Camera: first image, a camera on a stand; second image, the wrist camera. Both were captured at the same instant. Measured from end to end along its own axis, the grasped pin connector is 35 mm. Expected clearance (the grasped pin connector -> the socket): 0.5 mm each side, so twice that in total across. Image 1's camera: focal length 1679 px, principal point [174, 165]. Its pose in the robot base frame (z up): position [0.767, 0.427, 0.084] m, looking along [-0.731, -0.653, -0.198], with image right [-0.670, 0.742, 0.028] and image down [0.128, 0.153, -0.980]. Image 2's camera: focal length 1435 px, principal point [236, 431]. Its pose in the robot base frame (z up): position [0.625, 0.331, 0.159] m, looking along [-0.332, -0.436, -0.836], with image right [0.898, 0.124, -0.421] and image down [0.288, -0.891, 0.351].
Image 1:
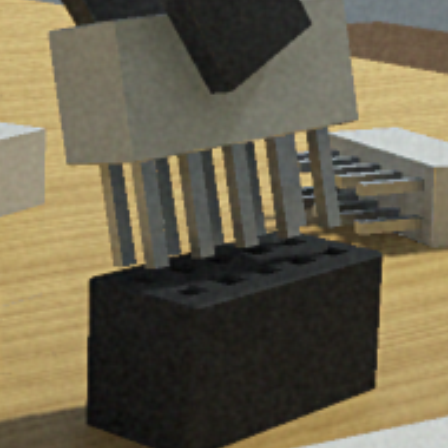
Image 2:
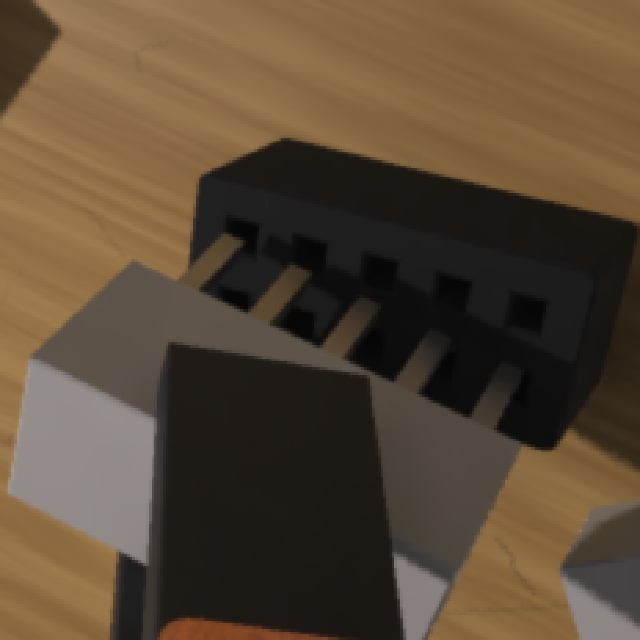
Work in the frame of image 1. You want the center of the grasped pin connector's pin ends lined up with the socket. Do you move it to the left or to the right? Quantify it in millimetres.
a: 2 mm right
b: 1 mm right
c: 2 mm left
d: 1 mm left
a
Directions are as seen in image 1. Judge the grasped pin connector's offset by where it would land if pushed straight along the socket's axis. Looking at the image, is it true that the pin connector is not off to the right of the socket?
Yes
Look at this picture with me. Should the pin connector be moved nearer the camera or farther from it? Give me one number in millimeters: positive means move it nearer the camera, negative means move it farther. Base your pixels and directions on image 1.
+2 mm
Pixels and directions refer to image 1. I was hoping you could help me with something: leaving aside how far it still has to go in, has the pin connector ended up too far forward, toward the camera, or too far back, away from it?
back
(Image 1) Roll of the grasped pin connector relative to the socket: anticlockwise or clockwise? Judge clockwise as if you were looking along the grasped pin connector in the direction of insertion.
clockwise
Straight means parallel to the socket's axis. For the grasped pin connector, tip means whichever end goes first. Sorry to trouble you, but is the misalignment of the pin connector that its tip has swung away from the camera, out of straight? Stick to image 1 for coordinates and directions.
No
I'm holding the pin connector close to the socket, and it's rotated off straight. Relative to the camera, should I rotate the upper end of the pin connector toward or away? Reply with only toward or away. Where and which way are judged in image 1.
toward
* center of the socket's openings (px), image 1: [241, 264]
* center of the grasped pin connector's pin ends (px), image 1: [229, 245]
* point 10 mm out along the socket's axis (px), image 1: [244, 197]
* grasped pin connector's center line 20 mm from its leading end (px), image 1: [211, 110]
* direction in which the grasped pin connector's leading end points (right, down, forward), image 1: [0.14, 0.99, 0.07]
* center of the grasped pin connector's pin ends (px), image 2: [357, 339]
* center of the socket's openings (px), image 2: [372, 310]
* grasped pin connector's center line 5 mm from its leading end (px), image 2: [339, 362]
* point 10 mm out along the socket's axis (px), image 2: [338, 338]
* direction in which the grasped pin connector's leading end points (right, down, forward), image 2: [0.42, -0.53, 0.73]
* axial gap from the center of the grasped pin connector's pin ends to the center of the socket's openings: 2 mm
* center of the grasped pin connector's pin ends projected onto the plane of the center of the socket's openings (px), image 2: [364, 333]
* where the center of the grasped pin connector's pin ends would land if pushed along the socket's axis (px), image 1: [229, 260]
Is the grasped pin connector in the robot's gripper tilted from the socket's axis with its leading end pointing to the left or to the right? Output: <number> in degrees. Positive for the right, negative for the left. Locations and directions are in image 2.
1
